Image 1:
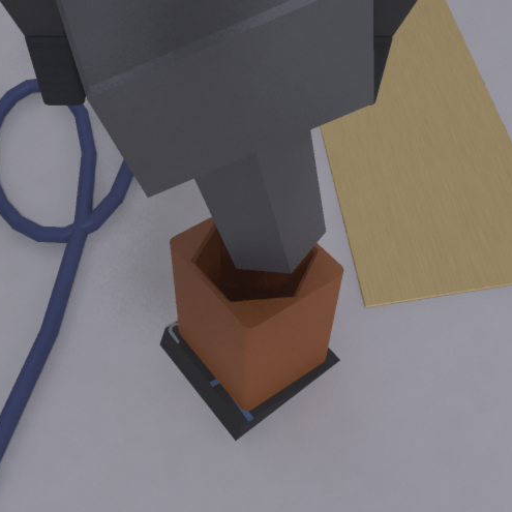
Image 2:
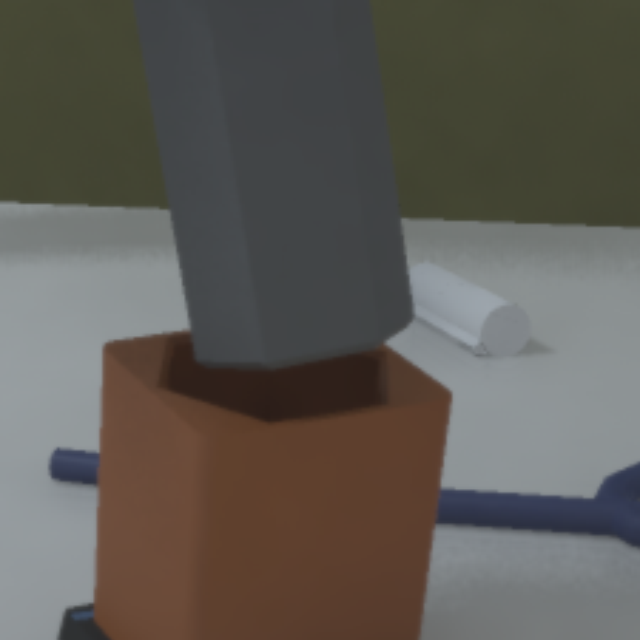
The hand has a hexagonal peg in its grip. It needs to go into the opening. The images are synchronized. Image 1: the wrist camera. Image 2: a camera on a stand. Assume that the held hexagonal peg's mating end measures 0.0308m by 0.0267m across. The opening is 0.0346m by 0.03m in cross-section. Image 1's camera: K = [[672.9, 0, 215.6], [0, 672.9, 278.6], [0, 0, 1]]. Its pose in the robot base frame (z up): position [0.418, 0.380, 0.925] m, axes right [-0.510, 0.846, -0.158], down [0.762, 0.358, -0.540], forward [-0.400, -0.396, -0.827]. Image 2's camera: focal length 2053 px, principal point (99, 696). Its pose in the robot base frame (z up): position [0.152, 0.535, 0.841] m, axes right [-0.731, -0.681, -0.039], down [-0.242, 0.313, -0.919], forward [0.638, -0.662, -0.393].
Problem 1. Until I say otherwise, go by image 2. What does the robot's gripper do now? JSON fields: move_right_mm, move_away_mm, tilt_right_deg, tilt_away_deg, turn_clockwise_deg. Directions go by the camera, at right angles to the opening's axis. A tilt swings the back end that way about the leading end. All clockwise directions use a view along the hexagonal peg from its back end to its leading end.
{"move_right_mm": -4.2, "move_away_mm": 5.1, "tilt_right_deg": 14, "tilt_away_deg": -13, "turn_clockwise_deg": -18}
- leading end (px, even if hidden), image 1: (271, 229)
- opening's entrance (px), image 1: (254, 255)
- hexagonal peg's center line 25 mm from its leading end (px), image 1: (257, 183)
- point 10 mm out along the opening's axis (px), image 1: (256, 231)
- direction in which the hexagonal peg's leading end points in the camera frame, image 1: [0.22, 0.39, 0.90]
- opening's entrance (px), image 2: (274, 369)
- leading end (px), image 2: (306, 347)
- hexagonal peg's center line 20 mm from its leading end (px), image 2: (283, 202)
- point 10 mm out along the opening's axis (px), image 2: (280, 302)
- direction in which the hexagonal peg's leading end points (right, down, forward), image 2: [0.19, 0.94, 0.30]
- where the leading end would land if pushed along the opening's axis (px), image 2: (303, 386)
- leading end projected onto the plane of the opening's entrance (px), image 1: (270, 243)

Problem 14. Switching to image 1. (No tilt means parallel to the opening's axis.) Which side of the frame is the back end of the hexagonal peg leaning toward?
Left

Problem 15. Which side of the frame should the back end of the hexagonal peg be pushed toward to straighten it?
Right

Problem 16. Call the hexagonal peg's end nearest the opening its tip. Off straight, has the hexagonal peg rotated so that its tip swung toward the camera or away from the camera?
Away from the camera
